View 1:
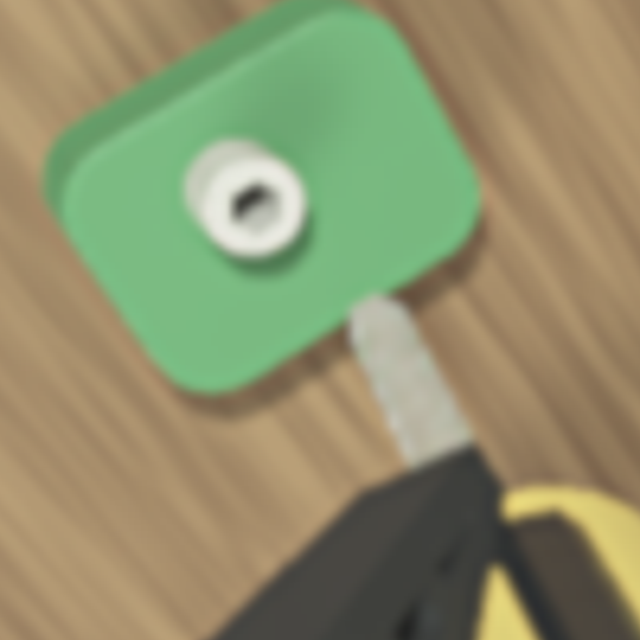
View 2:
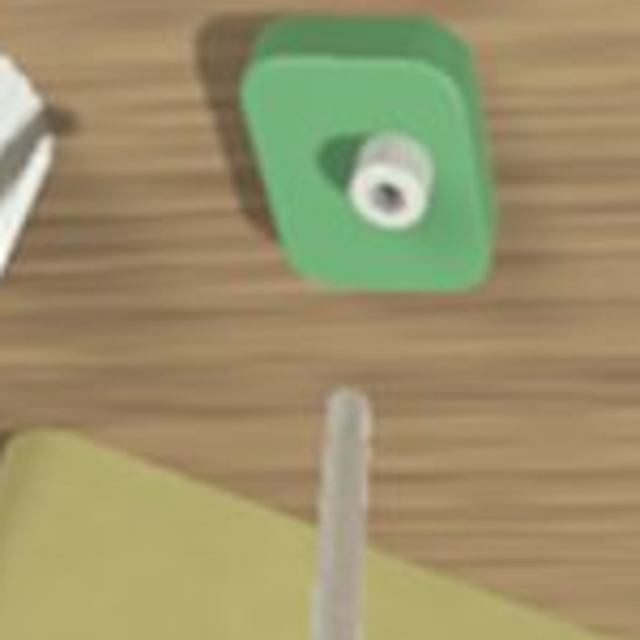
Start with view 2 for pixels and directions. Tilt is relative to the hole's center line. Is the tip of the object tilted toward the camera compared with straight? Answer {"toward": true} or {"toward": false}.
{"toward": false}

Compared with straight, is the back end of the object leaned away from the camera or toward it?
Toward the camera

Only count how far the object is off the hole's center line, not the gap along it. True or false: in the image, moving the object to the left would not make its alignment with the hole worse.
True

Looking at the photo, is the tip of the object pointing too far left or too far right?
It's pointing too far left.

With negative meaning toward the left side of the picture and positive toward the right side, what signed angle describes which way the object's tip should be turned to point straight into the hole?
+6.7°

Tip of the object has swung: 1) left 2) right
1

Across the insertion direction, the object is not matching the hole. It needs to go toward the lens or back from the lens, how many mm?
Back from the lens, 2.0 mm.
